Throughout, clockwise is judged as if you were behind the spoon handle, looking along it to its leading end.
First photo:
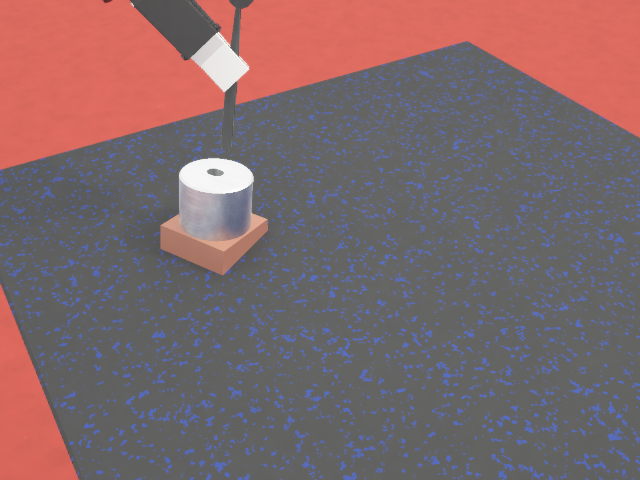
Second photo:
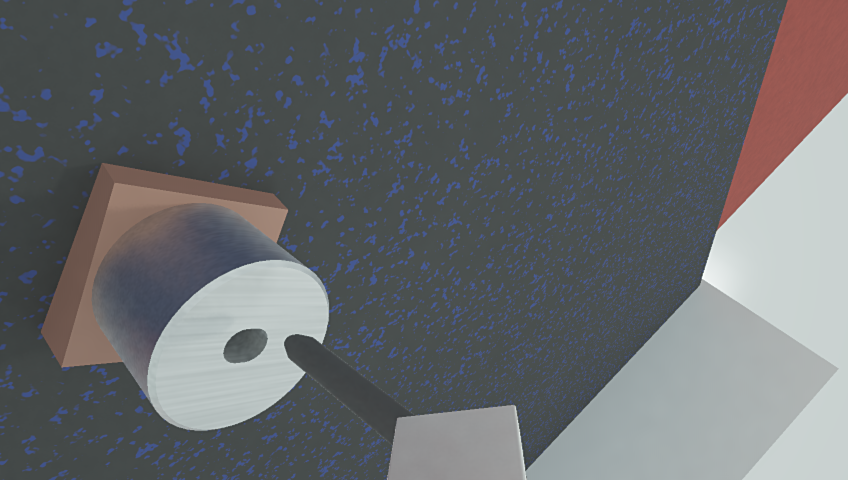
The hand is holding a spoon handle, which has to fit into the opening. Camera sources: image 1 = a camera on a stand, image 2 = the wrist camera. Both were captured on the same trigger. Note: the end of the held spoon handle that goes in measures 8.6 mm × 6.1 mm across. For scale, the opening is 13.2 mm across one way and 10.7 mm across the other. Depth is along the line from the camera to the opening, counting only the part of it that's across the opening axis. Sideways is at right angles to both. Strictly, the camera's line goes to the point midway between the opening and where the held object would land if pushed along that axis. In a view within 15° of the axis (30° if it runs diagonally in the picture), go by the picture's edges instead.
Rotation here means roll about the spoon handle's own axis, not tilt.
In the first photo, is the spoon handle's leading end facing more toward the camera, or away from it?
Away
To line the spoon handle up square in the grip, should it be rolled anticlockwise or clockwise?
Anticlockwise
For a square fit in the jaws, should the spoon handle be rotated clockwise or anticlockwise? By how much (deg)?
27° anticlockwise
